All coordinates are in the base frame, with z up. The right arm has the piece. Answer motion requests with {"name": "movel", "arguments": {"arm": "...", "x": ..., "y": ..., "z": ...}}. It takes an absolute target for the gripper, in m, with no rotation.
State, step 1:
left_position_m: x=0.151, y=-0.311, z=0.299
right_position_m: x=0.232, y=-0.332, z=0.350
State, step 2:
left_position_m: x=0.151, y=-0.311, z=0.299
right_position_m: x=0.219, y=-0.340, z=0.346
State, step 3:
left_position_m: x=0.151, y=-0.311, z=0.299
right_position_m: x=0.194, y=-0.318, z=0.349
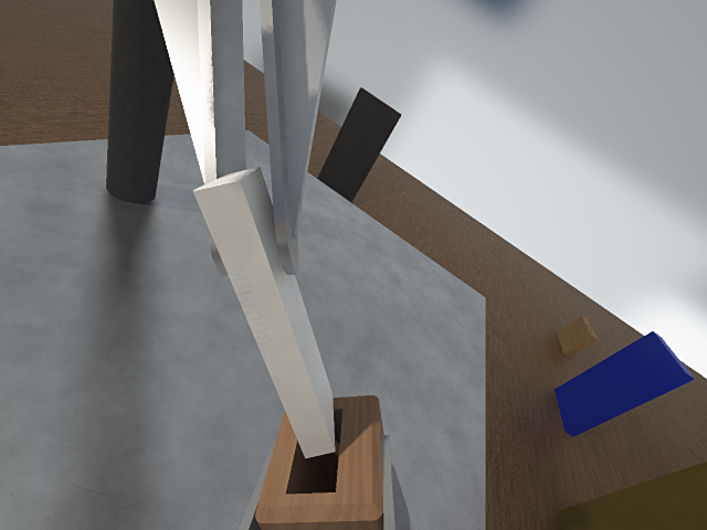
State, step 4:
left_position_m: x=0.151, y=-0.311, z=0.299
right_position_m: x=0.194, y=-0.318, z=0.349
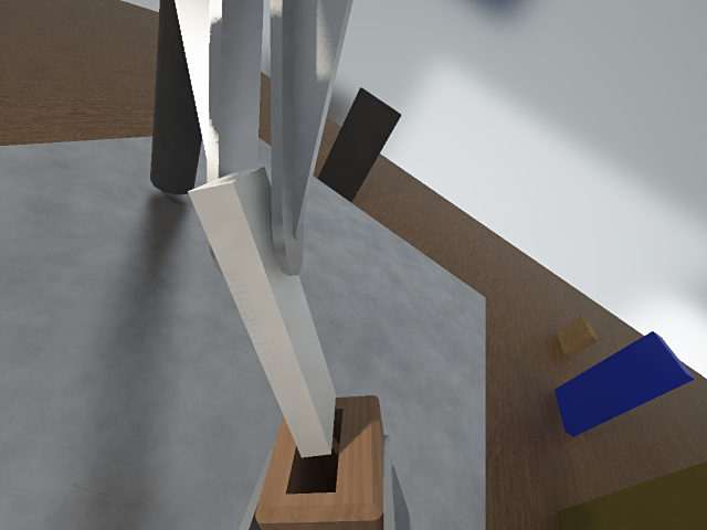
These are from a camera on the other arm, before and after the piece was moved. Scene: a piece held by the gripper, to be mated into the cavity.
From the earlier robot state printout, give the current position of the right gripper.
x=0.194, y=-0.318, z=0.349
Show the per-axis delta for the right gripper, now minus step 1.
x=-0.038, y=0.014, z=-0.001
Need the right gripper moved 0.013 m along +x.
{"name": "movel", "arguments": {"arm": "right", "x": 0.207, "y": -0.318, "z": 0.349}}
